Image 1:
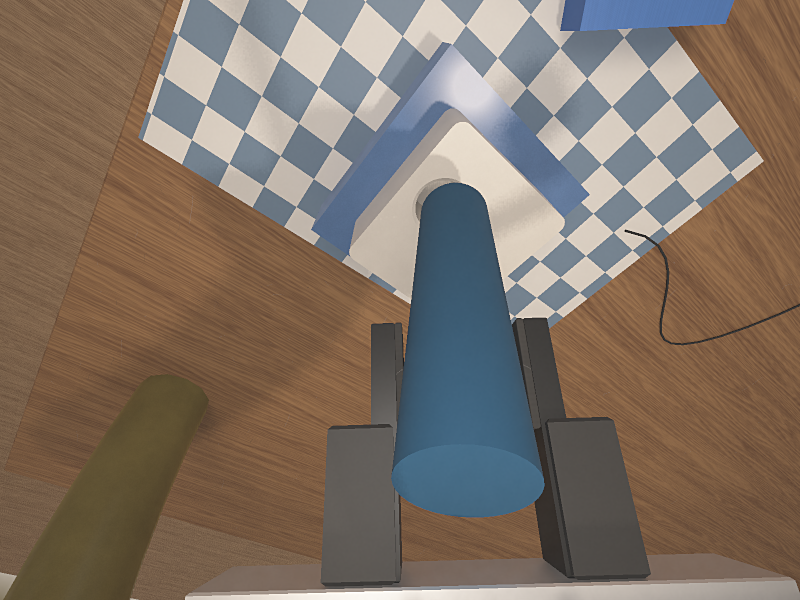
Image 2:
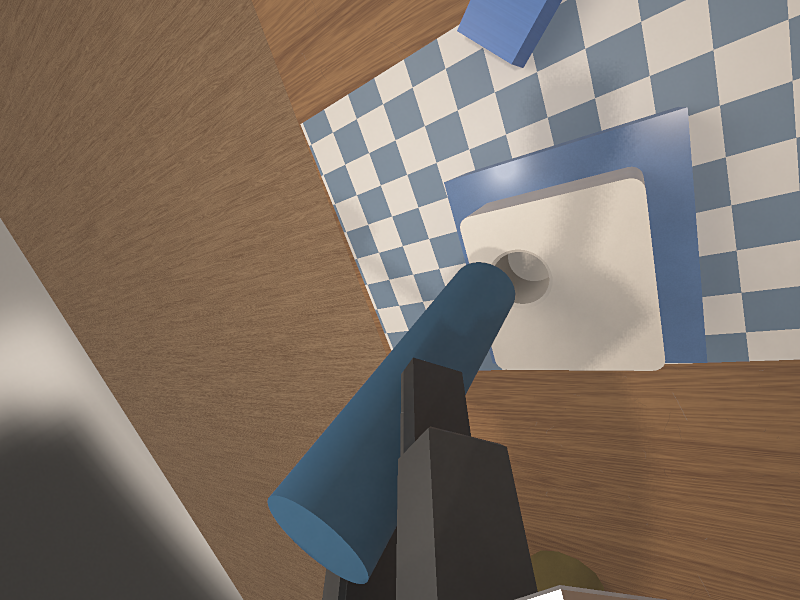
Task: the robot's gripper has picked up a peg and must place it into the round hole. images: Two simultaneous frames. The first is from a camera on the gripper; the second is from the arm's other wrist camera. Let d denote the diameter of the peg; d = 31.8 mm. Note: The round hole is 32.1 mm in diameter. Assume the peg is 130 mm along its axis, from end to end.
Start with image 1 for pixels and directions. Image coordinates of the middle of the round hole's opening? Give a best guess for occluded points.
(443, 209)

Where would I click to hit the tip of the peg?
(453, 214)

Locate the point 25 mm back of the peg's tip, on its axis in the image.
(454, 240)

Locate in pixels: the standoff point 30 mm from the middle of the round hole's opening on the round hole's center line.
(449, 231)

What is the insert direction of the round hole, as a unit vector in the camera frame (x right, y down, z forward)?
[-0.01, -0.58, 0.81]

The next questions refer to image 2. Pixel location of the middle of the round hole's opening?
(519, 279)

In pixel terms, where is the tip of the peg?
(483, 290)

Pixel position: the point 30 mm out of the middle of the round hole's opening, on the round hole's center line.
(505, 301)

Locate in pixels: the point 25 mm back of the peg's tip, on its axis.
(465, 317)

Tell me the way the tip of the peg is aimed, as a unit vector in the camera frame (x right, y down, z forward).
[0.49, -0.50, 0.71]

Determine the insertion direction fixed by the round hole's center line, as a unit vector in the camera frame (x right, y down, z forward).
[0.48, -0.41, 0.78]

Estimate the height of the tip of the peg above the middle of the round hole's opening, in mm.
36.9

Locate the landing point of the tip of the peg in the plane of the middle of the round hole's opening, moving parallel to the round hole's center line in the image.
(502, 266)

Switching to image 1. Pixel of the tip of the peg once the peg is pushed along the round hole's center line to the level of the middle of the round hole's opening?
(445, 188)

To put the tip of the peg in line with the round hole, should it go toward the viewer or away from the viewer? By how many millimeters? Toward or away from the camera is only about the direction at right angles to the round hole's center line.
11.2 mm away

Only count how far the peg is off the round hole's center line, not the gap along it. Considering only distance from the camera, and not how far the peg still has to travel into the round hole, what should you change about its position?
Move it farther from the camera

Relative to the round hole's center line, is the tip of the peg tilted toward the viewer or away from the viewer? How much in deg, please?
1° toward
